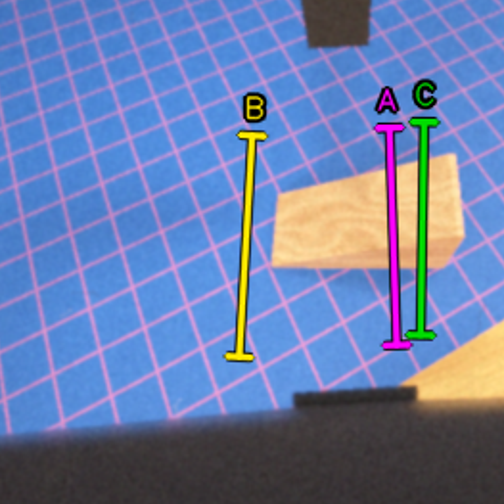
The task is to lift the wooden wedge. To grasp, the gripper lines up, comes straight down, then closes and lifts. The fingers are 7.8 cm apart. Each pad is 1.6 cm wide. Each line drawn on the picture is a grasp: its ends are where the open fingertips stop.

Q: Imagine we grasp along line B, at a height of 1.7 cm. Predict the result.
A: The fingers miss it, and close on air.
